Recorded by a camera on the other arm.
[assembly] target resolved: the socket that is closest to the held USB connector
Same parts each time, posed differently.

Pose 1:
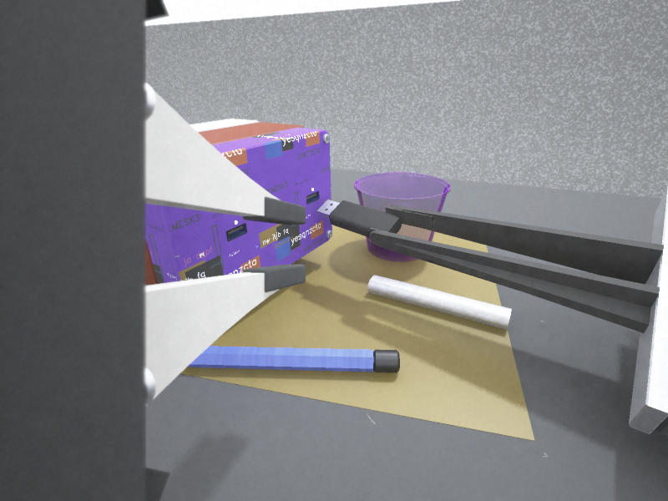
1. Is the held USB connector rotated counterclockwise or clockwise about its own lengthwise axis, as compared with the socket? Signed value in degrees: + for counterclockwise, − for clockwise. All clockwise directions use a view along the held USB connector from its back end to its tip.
23
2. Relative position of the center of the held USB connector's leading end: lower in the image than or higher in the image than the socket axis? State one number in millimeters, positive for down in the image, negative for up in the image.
4.9
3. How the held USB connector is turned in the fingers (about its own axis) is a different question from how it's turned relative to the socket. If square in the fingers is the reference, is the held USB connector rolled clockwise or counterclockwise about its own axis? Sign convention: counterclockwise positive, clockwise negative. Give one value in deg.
0
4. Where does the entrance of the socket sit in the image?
(312, 197)
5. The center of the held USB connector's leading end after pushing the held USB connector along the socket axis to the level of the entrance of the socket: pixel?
(317, 206)

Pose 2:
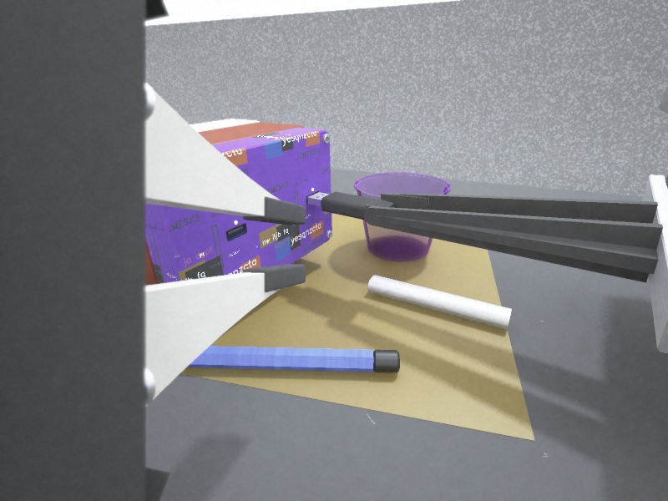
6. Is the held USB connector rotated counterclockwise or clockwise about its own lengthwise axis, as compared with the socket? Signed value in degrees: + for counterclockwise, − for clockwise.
0
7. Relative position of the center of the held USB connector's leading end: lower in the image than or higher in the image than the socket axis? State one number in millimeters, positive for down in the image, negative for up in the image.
0.1
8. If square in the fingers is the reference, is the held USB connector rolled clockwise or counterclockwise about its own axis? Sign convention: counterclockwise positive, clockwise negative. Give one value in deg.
-5
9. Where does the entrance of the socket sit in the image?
(312, 197)
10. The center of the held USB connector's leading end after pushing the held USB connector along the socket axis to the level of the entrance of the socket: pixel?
(312, 197)

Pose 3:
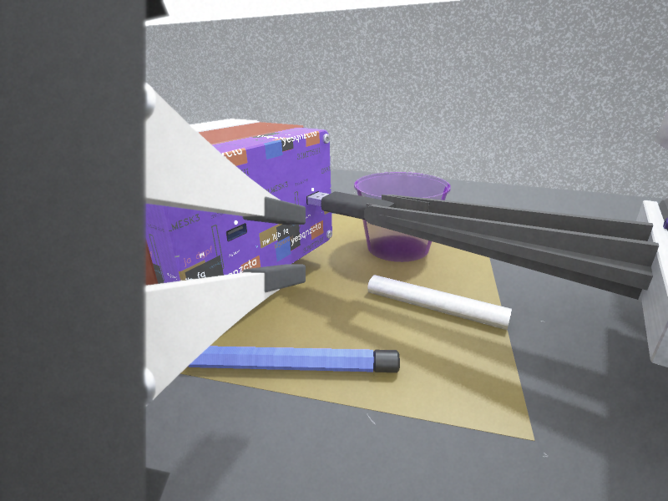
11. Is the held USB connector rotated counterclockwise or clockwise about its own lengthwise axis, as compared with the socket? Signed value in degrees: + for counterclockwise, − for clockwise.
0
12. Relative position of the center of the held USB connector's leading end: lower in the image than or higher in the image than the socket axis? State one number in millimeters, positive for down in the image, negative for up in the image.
0.0
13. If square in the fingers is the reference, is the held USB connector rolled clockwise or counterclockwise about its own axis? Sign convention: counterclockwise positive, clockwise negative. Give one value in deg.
0
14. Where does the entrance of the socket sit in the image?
(312, 197)
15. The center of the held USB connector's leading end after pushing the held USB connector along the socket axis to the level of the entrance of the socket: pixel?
(312, 197)

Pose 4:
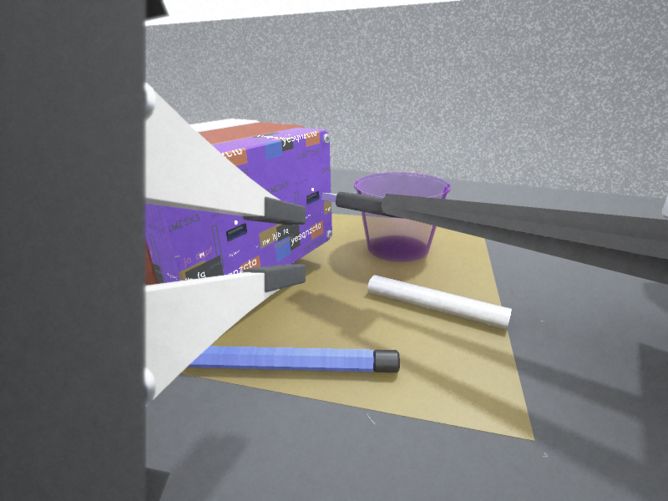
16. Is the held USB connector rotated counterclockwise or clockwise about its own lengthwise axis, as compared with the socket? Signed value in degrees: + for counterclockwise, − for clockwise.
-19
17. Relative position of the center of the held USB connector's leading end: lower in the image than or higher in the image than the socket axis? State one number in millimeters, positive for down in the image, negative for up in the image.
-2.3
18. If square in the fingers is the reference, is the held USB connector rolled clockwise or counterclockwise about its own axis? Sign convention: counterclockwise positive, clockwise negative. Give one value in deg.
5
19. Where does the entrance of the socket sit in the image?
(312, 197)
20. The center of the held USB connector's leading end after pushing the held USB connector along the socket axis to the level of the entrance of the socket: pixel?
(312, 193)

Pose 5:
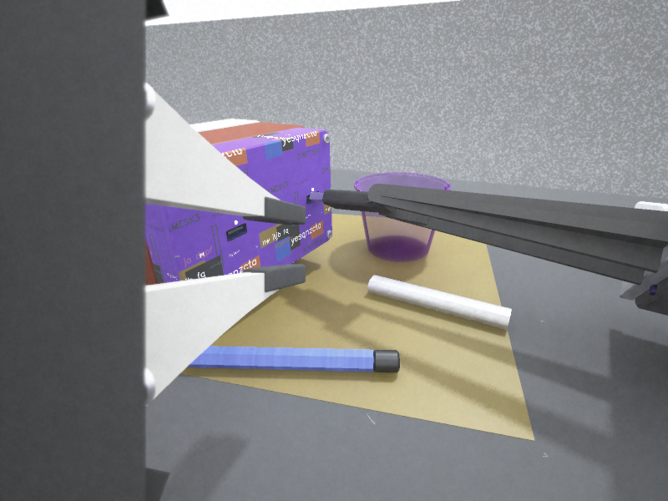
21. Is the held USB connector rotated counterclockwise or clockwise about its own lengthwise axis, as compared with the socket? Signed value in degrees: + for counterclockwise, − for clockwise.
-31
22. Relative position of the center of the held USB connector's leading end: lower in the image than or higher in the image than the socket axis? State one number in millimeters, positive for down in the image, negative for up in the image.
0.0
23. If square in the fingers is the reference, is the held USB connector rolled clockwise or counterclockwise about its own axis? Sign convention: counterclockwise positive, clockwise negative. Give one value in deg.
9
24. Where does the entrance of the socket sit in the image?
(312, 197)
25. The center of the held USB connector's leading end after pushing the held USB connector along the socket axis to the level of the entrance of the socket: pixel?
(312, 197)

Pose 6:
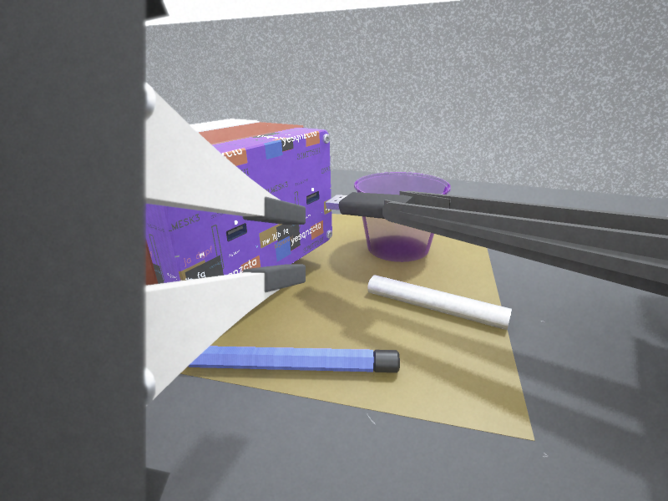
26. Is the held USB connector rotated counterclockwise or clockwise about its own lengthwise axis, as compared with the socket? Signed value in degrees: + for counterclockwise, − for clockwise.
8
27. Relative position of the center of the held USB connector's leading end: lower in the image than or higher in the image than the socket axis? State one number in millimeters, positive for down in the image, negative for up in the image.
0.2
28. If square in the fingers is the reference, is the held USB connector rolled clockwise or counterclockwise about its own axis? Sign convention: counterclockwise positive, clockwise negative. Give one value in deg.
8
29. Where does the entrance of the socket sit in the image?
(312, 197)
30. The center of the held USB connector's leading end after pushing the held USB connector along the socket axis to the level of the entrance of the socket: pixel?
(316, 198)

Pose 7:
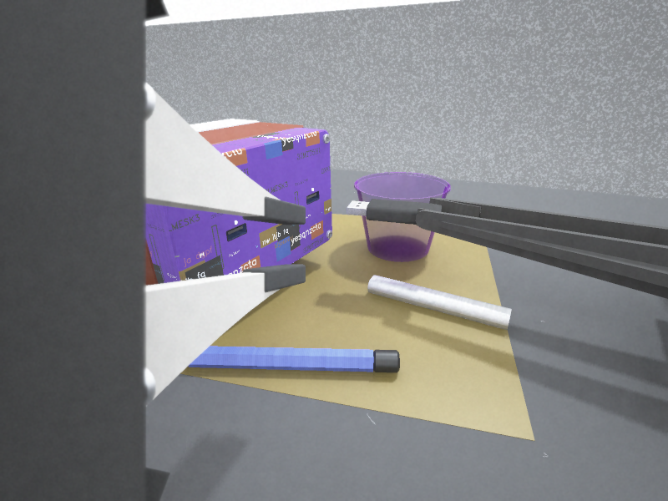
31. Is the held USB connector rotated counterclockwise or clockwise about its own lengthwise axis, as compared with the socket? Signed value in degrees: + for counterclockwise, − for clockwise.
0
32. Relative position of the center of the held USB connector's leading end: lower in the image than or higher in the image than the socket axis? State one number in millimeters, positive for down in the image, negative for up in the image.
1.4
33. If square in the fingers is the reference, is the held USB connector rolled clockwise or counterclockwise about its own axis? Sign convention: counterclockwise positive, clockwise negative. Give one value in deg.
0
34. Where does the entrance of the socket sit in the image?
(312, 197)
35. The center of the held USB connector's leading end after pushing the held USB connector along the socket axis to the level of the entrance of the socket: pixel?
(314, 200)

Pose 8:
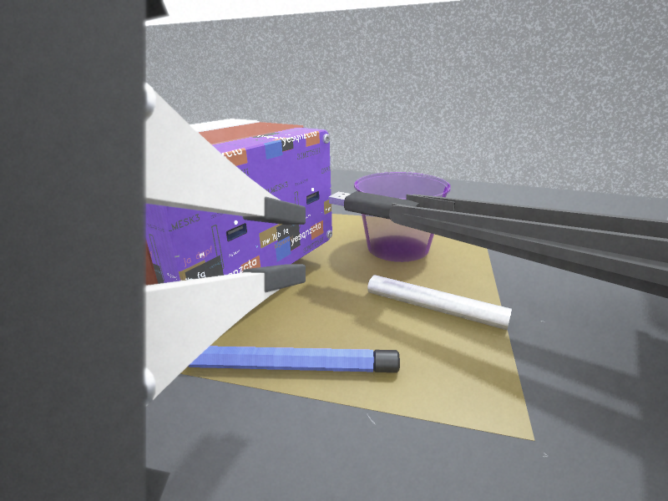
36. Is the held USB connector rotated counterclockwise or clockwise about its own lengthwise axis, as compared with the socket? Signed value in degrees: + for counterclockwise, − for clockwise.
-1
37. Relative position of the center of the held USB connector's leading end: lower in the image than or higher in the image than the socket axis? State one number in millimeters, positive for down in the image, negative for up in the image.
-2.7
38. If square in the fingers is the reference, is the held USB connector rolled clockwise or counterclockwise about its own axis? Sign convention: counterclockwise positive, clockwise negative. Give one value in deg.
-1
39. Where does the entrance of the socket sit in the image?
(312, 197)
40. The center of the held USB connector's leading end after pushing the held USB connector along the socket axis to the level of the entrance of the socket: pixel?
(318, 194)
